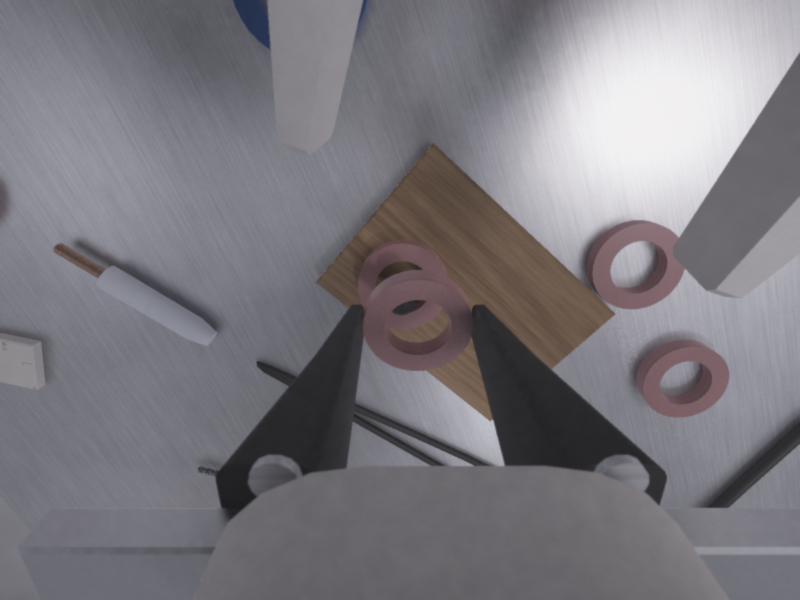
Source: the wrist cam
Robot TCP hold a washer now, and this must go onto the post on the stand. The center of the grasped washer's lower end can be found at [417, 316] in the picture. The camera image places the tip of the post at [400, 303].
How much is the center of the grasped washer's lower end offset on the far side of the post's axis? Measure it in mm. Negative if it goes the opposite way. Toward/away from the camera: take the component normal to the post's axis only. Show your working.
Leading end at [417, 316], post at [400, 303]
Gap along the axis ≈ 7.7 mm
Pushed straight on, it lands at [417, 306]
Its miss has a component of 0.9 px away from the camera
Scale that way ≈ 3.23 px/mm
Offset = 0.9 / 3.23 = 0.3 mm
Final answer: +0.3

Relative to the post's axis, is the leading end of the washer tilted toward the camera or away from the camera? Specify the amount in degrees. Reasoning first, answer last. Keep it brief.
Leading end at [417, 316]
10 mm back along its center line: [418, 338]
If it were straight, that would be at [416, 331]
The difference has a component of 6.2 px away from the camera
At about 3.6 px/mm, that's 6.2 / 3.6 = 1.7 mm
Its back end leans asin(1.7 / 10) = 10° that way, so its leading end points toward the camera
Final answer: toward, 10 deg
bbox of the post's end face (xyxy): [390, 294, 411, 313]
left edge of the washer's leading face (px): [364, 313]
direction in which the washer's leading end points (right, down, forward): [0.00, -0.52, 0.86]
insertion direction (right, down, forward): [0.05, -0.36, 0.93]
